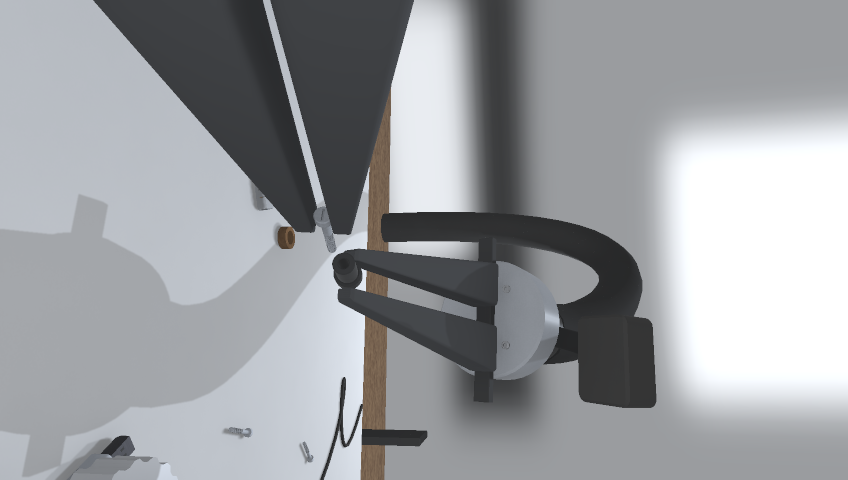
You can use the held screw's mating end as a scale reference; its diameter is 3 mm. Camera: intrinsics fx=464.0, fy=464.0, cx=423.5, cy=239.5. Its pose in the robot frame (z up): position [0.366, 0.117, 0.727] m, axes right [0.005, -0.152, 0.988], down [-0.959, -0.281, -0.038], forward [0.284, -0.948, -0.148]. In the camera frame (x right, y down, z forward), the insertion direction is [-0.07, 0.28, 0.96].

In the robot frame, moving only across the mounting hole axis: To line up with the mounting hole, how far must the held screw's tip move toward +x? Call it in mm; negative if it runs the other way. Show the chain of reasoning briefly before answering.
Move to the right ≈ 2.2 mm, along [0.01, -0.22, 0.98]
Move toward the bottom of the picture ≈ 0.8 mm, along [-1.00, 0.00, 0.01]
x: 2.2 × 0.01 + 0.8 × -1.0 = -0.8 mm
=> -0.8

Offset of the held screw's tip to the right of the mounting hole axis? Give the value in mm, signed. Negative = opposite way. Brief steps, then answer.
Tip at (332, 249), mounting hole at (343, 263)
Gap along the axis ≈ 17.3 mm
Pushed straight in, it lands at (337, 261)
Its miss has a component of 5.9 px to the left
Scale that way ≈ 2.69 px/mm
Offset = 5.9 / 2.69 = 2.2 mm
=> -2.2

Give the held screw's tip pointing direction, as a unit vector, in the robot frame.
[-0.15, -0.96, -0.22]

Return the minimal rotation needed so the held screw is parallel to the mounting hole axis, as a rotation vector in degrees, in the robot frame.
[0, -2, 9]

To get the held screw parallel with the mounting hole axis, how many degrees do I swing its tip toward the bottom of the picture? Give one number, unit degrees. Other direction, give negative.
-9

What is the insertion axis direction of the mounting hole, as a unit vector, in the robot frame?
[0.00, -0.98, -0.22]
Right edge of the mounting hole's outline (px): (348, 263)
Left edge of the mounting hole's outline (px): (338, 263)
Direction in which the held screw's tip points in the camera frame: [-0.07, 0.43, 0.90]
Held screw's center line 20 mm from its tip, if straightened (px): (324, 231)
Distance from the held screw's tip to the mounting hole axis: 2.3 mm
